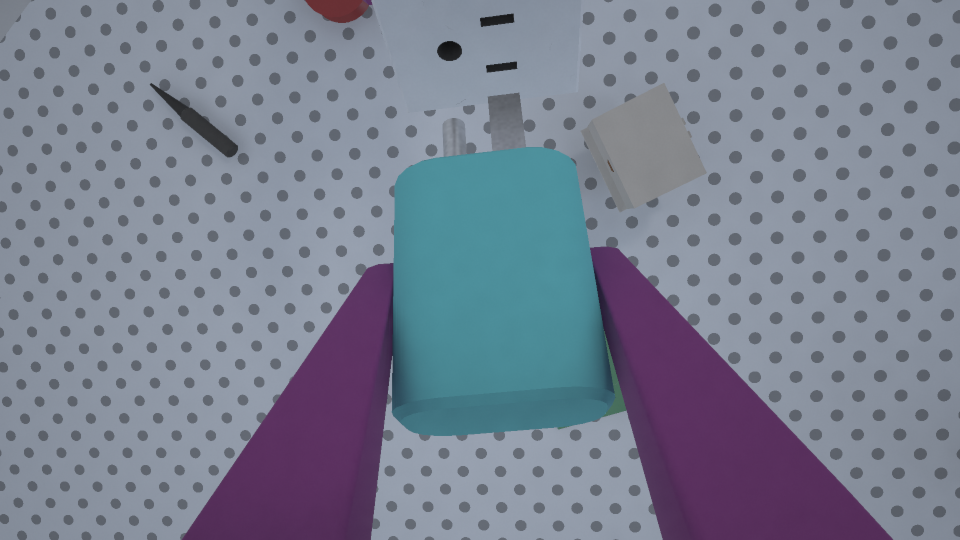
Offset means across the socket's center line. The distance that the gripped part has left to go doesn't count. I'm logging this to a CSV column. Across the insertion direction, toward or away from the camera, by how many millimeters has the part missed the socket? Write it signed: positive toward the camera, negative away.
-3.1

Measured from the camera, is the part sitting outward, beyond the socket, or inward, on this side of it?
Outward

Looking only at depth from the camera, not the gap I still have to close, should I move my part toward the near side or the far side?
Toward the near side.
